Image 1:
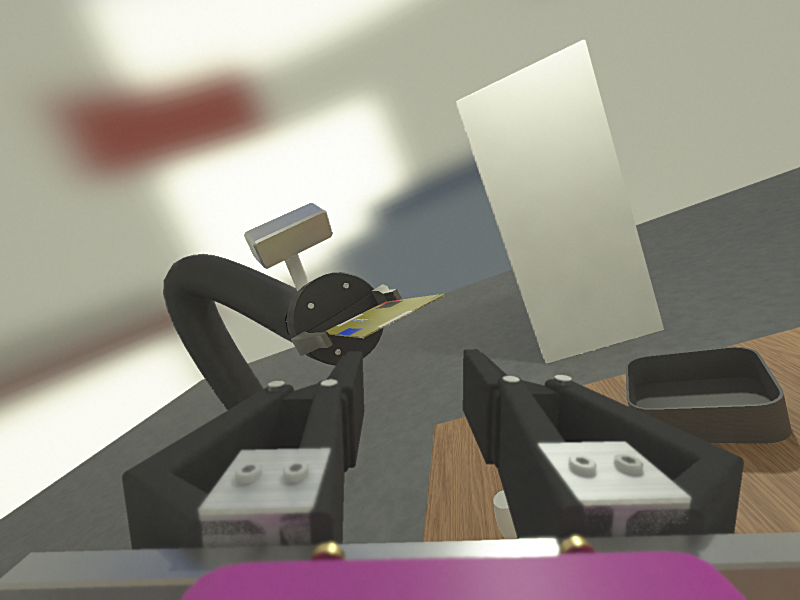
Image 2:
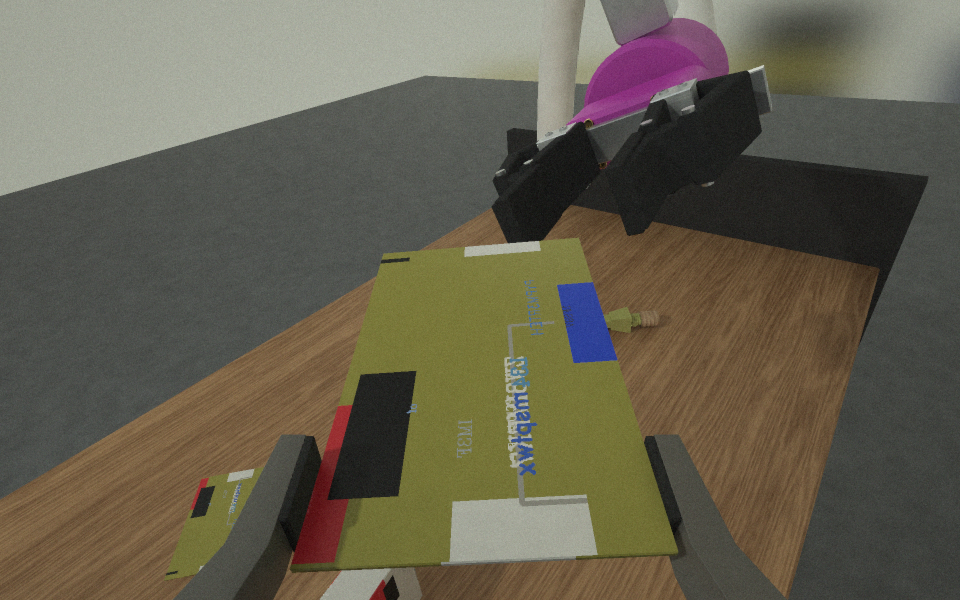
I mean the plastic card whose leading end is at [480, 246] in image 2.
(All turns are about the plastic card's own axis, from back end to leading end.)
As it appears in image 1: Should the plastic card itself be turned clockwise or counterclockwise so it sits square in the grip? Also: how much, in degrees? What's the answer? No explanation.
Counterclockwise, 5°
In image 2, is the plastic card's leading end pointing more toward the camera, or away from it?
Away
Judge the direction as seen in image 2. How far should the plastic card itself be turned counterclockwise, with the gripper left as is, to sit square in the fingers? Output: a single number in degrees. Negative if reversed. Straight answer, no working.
-5
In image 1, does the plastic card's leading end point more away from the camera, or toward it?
Toward
